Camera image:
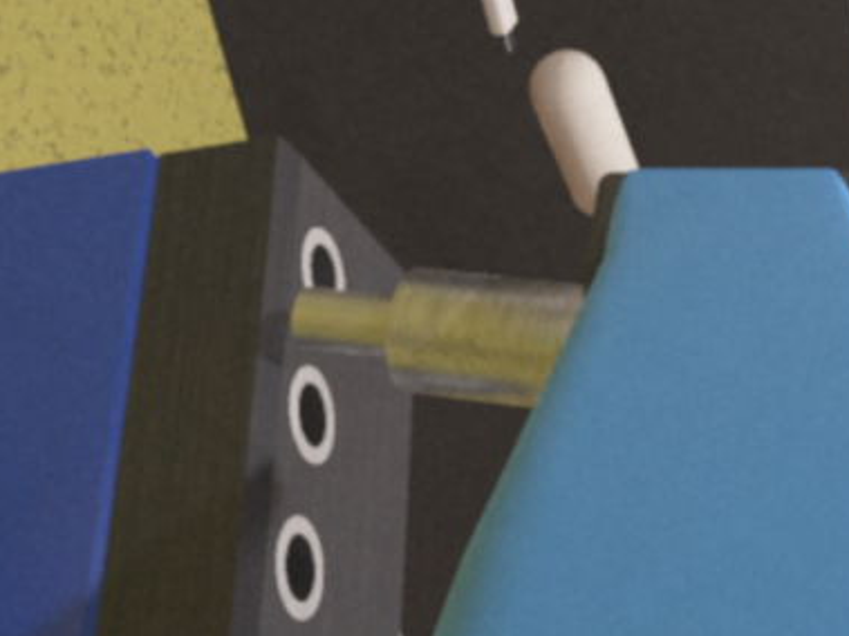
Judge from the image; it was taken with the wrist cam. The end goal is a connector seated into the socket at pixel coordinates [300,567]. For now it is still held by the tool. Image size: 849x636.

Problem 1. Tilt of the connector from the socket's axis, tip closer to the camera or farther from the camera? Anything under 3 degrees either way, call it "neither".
neither
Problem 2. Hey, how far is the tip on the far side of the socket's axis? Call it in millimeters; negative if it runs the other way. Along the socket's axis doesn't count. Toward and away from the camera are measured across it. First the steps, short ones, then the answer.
Tip at (298, 316), socket at (300, 567)
Gap along the axis ≈ 3.1 mm
Pushed straight in, it lands at (265, 320)
Its miss has a component of 9.0 px closer to the camera
Scale that way ≈ 5.09 px/mm
Offset = 9.0 / 5.09 = 1.8 mm
Final answer: -1.8
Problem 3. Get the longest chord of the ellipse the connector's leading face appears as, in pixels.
43 px
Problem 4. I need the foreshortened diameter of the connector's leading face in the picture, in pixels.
21 px
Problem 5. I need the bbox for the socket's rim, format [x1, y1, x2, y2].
[284, 533, 315, 602]
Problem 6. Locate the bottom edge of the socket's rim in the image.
(303, 602)
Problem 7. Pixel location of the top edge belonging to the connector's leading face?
(300, 294)
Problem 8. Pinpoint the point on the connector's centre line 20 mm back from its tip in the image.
(509, 340)
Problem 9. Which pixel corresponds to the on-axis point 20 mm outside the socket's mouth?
(512, 547)
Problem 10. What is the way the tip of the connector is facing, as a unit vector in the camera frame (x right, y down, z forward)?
[-0.96, -0.10, 0.25]
